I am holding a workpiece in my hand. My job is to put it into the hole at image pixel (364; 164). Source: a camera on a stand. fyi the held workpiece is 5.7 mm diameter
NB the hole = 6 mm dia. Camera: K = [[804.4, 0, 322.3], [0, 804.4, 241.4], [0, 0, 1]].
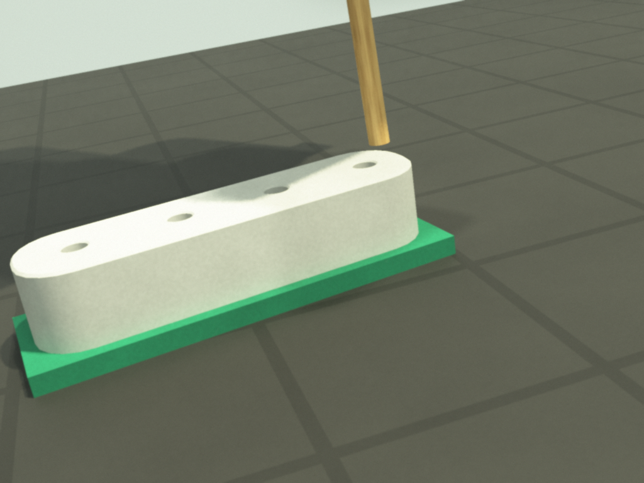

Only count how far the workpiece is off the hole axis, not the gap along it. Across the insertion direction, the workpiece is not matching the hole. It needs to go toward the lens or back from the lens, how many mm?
Toward the lens, 17 mm.

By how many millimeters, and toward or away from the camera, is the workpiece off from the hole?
17 mm away from the camera.

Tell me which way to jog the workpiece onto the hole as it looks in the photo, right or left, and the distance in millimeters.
Left, 5 millimeters

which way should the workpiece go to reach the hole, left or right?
left

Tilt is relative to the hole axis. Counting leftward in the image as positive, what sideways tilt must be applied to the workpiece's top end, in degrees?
-2°

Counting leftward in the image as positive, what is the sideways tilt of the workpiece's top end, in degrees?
2°
